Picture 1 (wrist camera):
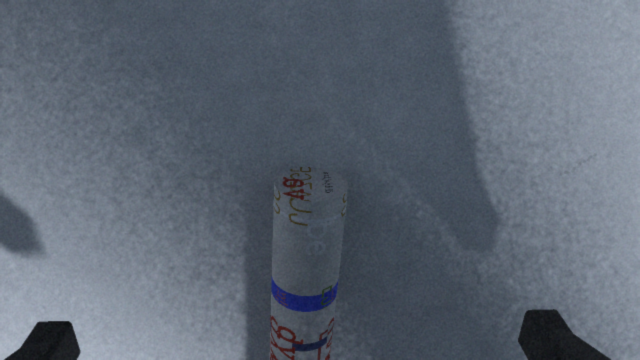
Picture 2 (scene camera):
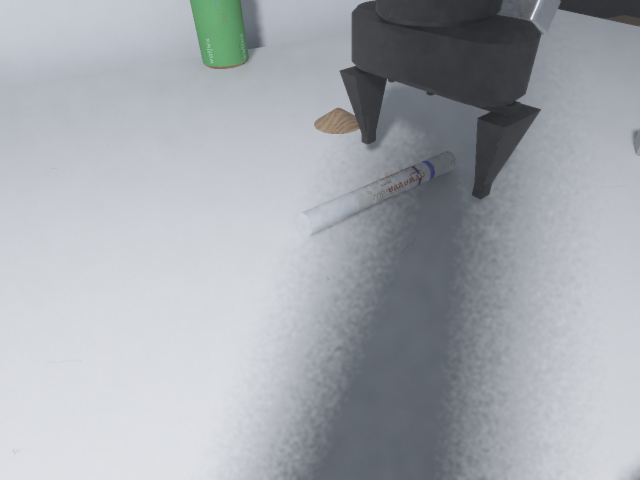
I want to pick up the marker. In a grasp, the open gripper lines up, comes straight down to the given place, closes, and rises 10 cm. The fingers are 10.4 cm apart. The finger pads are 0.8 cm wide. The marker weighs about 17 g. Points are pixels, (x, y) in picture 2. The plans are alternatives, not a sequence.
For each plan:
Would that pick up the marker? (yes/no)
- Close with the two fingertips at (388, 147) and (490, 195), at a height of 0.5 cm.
yes
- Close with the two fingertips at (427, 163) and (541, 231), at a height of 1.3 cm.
no
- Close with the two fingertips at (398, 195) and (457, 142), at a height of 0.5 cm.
no
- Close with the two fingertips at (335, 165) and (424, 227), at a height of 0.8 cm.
yes
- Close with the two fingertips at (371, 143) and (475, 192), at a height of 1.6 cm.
no
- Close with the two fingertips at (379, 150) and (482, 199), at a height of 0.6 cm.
yes
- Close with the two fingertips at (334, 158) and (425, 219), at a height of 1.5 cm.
no
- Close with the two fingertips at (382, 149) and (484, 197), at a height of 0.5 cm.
yes
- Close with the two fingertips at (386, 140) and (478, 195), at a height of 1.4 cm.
no
